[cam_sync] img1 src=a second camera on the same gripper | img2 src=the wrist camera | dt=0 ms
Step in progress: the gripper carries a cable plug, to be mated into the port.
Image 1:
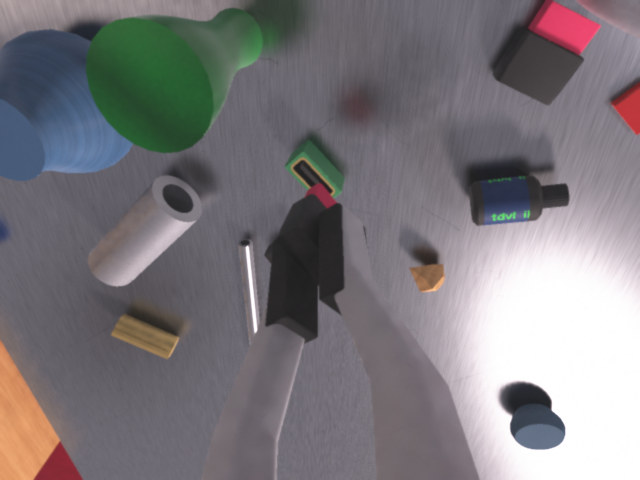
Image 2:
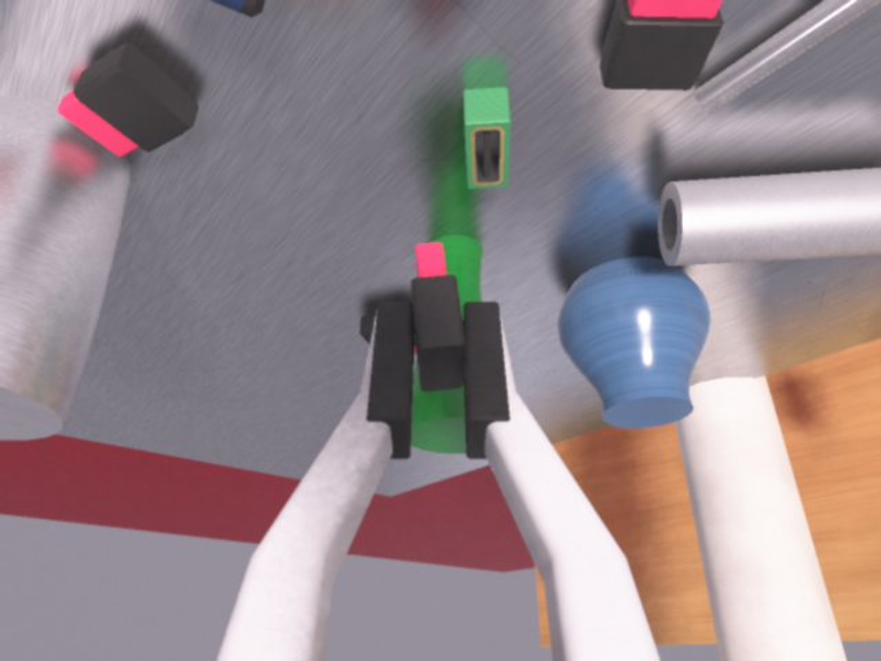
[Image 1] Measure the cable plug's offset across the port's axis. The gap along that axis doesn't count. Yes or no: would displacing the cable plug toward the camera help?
No
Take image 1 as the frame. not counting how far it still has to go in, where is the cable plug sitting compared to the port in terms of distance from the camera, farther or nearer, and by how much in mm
nearer, 14.6 mm
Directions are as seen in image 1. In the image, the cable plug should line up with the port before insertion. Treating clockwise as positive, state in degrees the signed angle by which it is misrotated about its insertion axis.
+4°
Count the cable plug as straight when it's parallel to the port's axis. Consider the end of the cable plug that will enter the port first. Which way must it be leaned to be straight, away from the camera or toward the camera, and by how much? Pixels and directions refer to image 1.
Away from the camera, 5°
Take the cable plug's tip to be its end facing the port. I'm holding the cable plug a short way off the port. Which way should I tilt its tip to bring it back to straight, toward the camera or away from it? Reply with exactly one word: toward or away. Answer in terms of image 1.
away
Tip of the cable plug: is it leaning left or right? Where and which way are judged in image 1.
Right.
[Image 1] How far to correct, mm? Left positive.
11.3 mm
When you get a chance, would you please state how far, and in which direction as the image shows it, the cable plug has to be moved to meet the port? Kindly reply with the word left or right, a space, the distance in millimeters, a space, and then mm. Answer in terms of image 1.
left 11.3 mm
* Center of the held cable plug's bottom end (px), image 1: (330, 206)
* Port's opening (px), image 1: (313, 179)
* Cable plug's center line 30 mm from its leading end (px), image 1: (312, 253)
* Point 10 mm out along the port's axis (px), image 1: (309, 188)
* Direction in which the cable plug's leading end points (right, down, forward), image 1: [0.24, -0.62, 0.75]
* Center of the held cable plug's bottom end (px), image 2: (429, 267)
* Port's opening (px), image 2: (487, 157)
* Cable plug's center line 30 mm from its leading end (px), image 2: (440, 360)
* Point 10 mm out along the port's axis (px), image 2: (488, 181)
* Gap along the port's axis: 43.4 mm
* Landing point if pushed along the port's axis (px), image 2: (430, 155)
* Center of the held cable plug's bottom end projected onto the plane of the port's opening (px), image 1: (343, 161)
